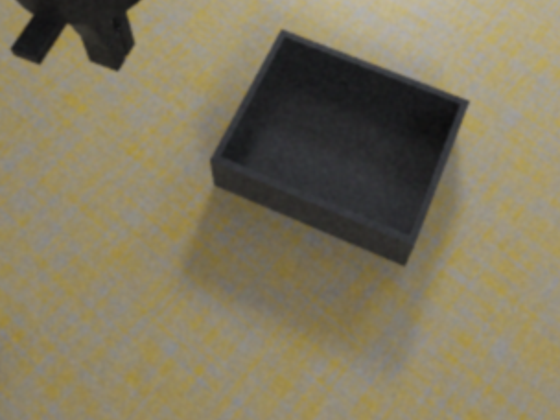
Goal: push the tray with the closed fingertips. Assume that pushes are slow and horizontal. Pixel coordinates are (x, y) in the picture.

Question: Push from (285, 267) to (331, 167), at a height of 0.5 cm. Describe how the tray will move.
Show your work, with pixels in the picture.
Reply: In the picture, it goes mostly up.
The center of mass is at (340, 147). Projected to the push's height, it's at (339, 152).
The push's line passes through the center of mass.
Pushing up, through the center of mass, slides it with almost no turn.
Answer: It slides along with almost no turn.
